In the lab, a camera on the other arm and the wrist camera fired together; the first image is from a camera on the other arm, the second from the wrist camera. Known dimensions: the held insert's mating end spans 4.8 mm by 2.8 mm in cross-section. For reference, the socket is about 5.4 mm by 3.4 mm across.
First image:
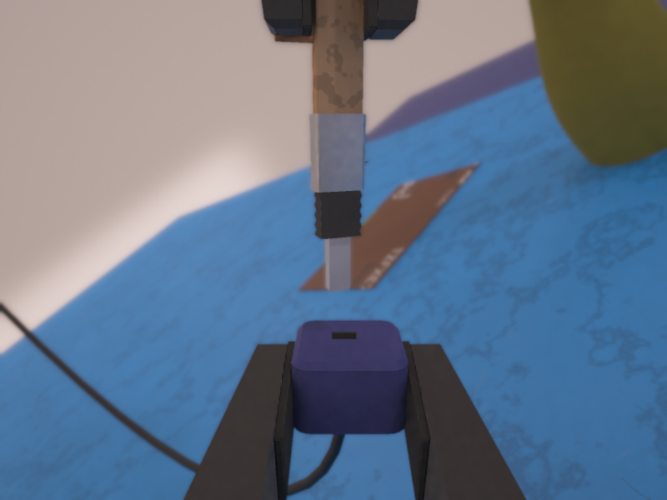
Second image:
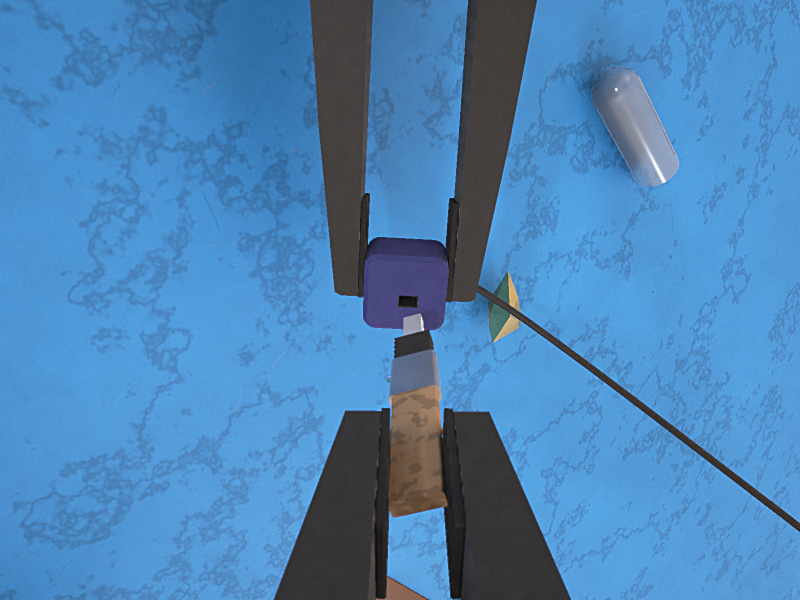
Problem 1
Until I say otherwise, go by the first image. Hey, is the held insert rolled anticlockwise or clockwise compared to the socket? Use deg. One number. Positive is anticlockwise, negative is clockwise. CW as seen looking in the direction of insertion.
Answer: 20
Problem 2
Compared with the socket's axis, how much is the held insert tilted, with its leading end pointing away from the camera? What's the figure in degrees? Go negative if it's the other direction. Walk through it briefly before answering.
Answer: If it were straight, the held insert would be seen about 70° from end-on
It's seen about 70° from end-on
Its rear end leans 70 - 70 = 0°
So: 0
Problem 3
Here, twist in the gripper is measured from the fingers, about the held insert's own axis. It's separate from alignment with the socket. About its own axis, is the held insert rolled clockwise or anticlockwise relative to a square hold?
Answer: anticlockwise
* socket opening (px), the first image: (344, 335)
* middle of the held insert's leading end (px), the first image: (337, 288)
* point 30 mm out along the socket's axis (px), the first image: (344, 203)
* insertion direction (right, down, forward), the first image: [0.00, 0.97, 0.26]
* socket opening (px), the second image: (408, 301)
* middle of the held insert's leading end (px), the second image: (413, 319)
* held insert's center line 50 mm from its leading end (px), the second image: (416, 435)
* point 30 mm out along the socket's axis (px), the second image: (408, 354)
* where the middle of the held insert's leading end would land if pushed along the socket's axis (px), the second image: (413, 302)
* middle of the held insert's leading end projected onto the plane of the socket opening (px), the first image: (337, 335)
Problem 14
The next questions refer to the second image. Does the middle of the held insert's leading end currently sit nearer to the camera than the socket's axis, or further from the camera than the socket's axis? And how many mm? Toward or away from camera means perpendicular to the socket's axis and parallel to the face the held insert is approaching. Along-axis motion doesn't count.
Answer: further, 0.2 mm
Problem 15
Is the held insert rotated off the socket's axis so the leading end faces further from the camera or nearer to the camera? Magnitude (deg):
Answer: 0°
